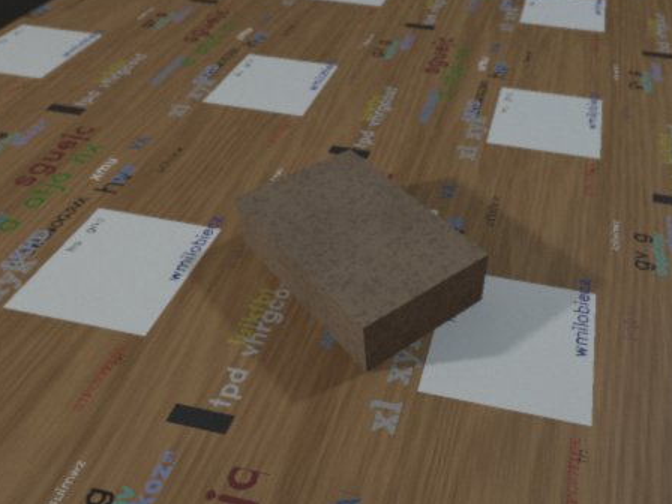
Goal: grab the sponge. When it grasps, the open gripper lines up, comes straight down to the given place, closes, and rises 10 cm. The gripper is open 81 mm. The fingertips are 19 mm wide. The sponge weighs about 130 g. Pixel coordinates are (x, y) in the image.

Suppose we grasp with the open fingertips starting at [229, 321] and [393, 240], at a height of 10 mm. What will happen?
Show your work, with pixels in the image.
Way in: a finger hits the sponge at [411, 222].
Answer: A finger hits the sponge on the way in.
